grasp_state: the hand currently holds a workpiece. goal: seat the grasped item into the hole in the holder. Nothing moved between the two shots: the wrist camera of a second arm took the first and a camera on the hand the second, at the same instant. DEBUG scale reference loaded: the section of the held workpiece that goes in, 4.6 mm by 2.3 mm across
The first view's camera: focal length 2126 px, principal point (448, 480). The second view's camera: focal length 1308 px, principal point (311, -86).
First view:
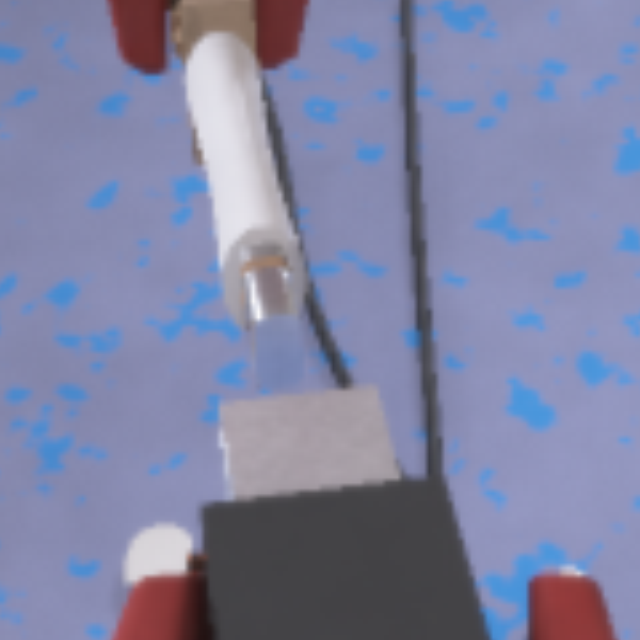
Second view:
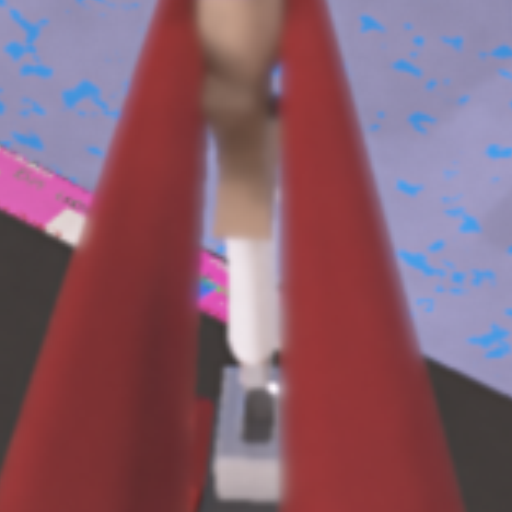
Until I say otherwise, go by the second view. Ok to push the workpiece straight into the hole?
Yes. It's lined up and straight, so push it straight in.

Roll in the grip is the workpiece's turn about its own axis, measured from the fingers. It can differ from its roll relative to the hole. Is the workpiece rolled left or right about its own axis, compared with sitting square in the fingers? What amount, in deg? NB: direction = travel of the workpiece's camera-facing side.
left, 4.0°
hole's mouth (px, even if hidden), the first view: (301, 467)
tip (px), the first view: (278, 352)
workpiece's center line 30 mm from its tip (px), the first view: (213, 38)
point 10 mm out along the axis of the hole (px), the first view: (273, 333)
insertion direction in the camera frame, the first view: [0.19, 0.65, -0.74]
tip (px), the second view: (257, 363)
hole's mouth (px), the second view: (258, 413)
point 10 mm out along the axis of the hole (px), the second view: (255, 352)
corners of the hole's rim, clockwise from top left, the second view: (244, 385), (277, 387), (273, 442), (239, 441)
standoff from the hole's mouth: 8.4 mm
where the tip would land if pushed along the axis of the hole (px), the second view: (259, 414)
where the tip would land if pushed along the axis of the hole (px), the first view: (302, 466)
